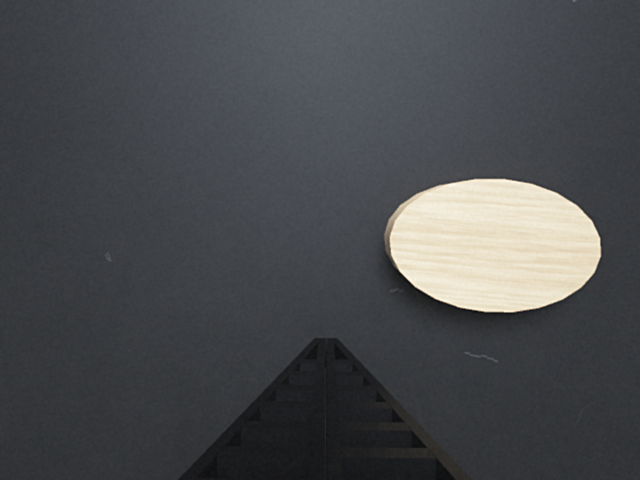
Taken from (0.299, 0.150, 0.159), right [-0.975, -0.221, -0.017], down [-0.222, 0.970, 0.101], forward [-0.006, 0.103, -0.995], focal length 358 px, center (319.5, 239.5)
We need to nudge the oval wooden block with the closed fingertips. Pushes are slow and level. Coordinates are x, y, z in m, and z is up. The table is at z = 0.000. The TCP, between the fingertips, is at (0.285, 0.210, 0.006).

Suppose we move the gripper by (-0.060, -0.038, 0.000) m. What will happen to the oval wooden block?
It slides, and turns counterclockwise by about 15° (seen from above).
